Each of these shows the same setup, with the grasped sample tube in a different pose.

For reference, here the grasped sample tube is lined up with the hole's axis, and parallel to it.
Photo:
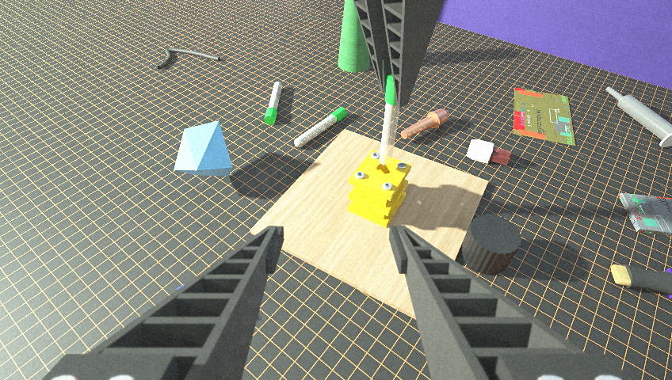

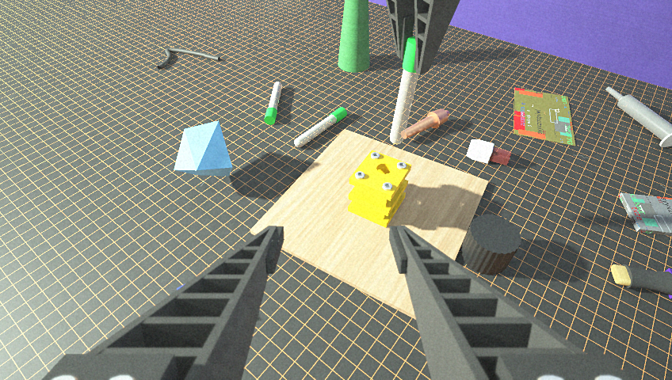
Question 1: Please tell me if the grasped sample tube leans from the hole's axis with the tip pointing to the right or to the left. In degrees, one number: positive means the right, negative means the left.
-3
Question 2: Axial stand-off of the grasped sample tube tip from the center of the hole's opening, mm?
30 mm
